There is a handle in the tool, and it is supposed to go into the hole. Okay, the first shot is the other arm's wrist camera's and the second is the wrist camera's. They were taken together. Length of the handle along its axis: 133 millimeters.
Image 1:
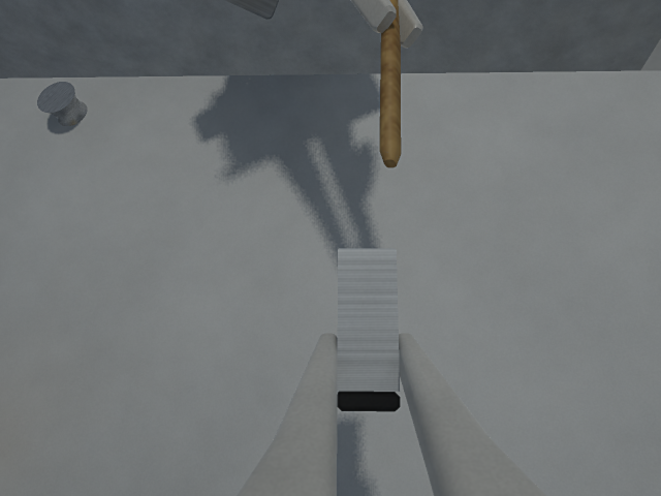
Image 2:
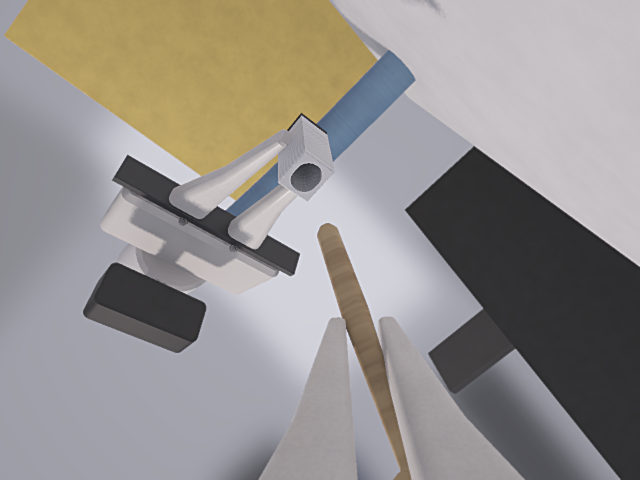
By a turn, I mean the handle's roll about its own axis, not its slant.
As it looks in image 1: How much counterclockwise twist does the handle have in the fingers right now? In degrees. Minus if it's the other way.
-24

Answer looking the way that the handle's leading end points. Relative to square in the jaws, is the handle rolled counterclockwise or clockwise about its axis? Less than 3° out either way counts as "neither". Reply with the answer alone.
counterclockwise

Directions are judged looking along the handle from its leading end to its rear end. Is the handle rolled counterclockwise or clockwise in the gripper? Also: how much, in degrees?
clockwise, 24°

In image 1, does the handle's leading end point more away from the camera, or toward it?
toward
